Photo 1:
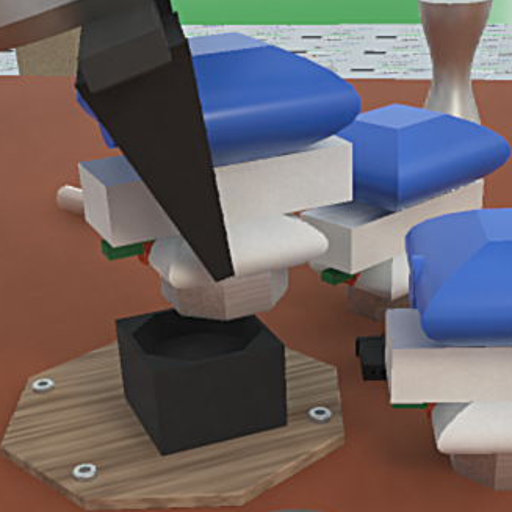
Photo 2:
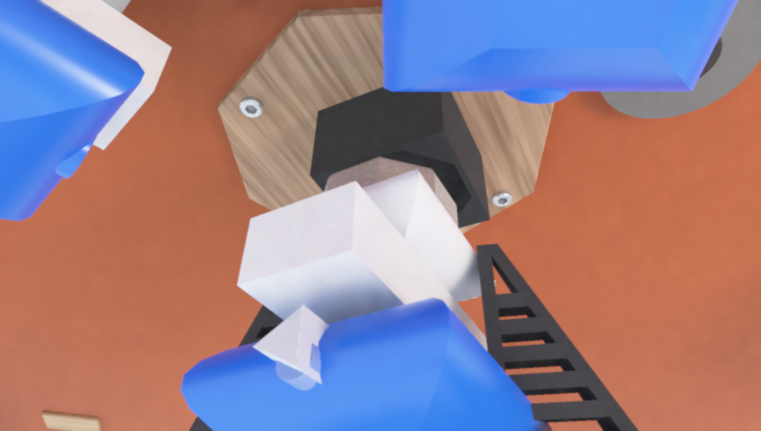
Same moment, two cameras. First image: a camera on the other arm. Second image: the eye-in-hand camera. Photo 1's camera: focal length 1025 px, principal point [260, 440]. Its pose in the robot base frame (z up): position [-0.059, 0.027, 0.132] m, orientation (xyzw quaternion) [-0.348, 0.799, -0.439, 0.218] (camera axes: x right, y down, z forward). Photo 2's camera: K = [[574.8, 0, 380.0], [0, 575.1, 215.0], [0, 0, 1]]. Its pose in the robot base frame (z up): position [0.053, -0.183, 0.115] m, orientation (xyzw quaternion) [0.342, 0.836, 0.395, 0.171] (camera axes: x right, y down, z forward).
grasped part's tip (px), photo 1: [225, 295]
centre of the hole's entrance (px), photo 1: [197, 331]
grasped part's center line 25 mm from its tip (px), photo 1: [218, 193]
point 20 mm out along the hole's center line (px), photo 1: [190, 253]
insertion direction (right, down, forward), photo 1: [0.04, 0.85, 0.52]
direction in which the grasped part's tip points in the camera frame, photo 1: [0.04, 0.85, 0.52]
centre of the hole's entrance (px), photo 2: [403, 198]
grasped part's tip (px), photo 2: [385, 203]
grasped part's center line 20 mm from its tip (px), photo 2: [384, 280]
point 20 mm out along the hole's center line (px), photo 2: [404, 269]
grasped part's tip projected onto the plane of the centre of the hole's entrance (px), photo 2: [386, 178]
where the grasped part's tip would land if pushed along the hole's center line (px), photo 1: [227, 323]
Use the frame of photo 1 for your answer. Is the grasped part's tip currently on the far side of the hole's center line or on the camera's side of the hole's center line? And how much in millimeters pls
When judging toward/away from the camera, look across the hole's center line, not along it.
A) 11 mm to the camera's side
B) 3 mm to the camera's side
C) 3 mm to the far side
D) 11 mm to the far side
C
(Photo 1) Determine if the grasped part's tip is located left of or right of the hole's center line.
right
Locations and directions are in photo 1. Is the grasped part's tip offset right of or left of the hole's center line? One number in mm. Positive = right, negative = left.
8
